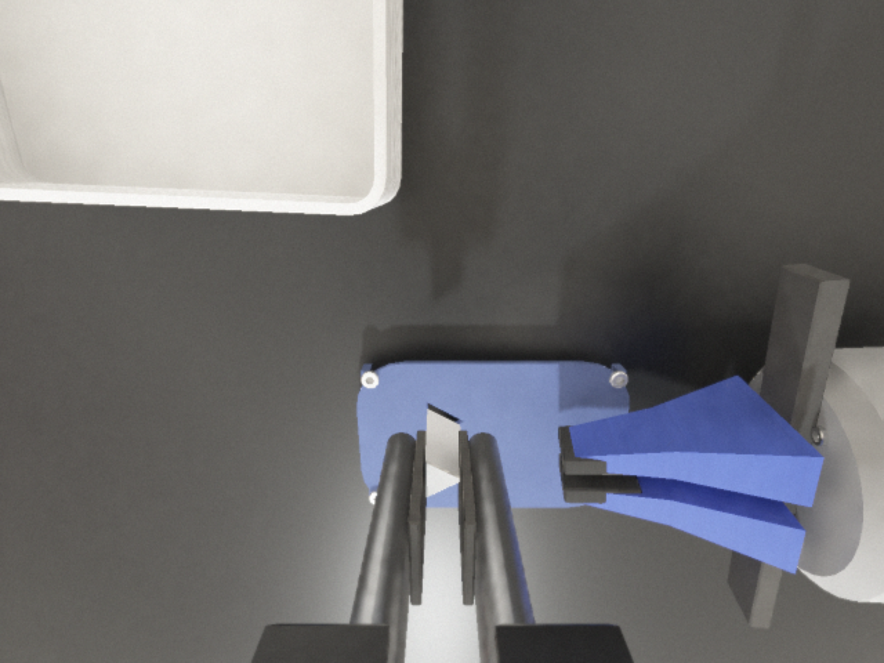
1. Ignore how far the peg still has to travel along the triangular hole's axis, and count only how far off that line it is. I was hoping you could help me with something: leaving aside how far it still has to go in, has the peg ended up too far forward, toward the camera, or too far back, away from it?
forward
